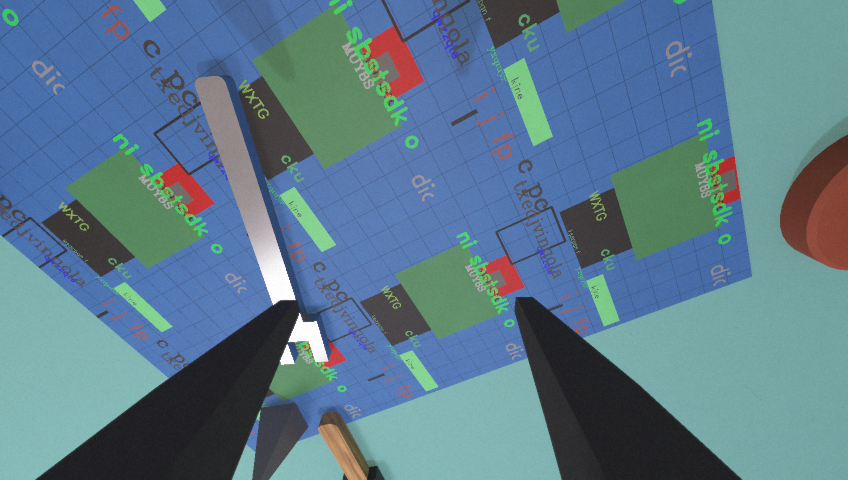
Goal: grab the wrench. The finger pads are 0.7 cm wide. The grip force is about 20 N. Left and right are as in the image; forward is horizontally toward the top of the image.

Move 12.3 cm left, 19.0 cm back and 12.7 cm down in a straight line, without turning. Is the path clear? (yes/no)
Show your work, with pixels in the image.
Path of the gripper's tip: (406, 304) to (289, 383)
Height above the table: 10.2 cm to -2.6 cm
After 20.7 cm, a finger hits the table at (350, 378).
Answer: no
